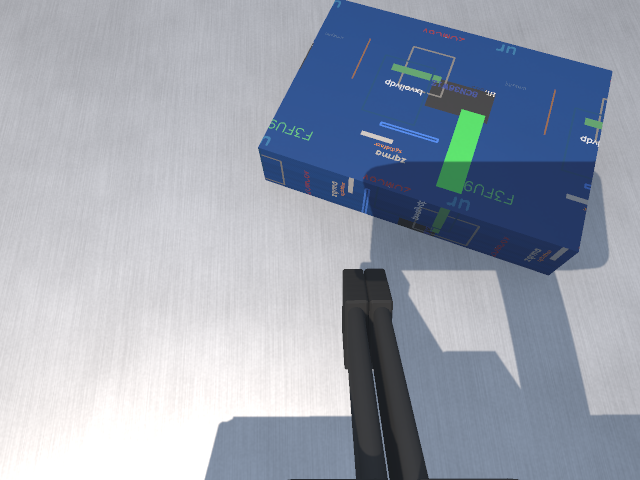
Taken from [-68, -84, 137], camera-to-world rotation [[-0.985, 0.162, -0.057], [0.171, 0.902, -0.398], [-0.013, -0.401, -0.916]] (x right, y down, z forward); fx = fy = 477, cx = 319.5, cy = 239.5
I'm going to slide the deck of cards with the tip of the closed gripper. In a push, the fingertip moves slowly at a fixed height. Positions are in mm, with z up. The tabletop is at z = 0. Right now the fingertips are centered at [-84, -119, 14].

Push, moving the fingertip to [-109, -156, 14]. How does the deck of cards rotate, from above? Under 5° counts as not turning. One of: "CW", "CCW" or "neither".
neither

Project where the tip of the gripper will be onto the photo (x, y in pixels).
[416, 169]

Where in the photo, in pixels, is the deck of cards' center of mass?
[435, 126]

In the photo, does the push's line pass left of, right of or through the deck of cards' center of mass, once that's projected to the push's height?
Through it
